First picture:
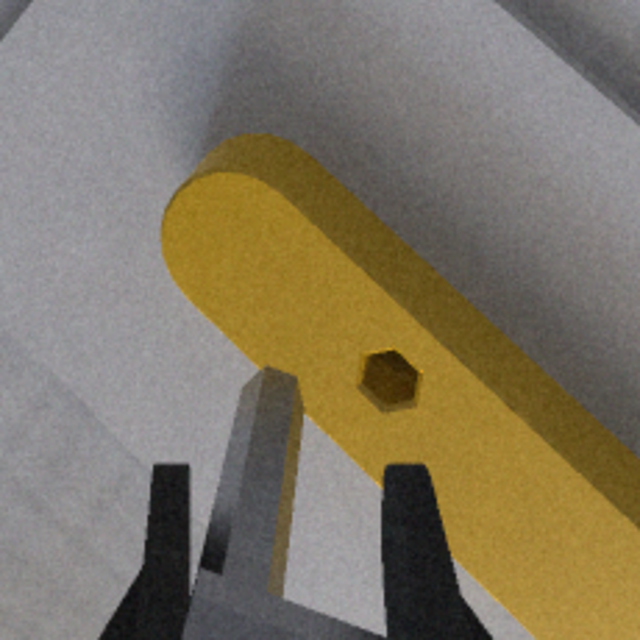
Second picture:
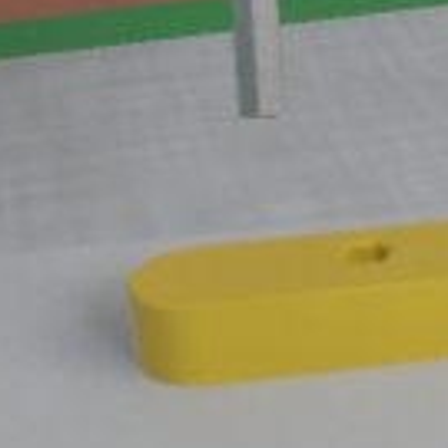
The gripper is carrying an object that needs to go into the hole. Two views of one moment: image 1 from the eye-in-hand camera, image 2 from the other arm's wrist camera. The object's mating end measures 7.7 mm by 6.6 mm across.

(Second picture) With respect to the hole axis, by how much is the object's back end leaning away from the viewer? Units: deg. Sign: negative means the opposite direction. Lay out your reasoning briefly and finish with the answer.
If it were straight, the object would be seen about 70° from end-on
It's seen about 83° from end-on
Its back end leans 83 - 70 = 13° away from the viewer, so its tip points toward the viewer
So: +13

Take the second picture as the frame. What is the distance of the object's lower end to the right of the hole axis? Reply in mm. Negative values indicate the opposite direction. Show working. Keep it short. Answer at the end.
Tip at (262, 116), hole at (364, 251)
Gap along the axis ≈ 24.1 mm
Pushed straight in, it lands at (278, 256)
Its miss has a component of 86.1 px to the left
Scale that way ≈ 6.27 px/mm
Offset = 86.1 / 6.27 = 13.7 mm
So: -13.7
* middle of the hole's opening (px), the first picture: (389, 380)
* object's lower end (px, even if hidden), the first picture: (273, 396)
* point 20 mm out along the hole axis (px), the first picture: (359, 471)
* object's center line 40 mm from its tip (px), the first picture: (237, 599)
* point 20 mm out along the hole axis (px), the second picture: (353, 136)
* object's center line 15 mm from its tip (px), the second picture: (255, 19)
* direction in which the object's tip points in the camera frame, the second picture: [0.02, 0.97, 0.24]
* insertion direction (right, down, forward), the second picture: [0.03, 0.88, 0.47]
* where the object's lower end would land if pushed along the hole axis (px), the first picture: (320, 298)
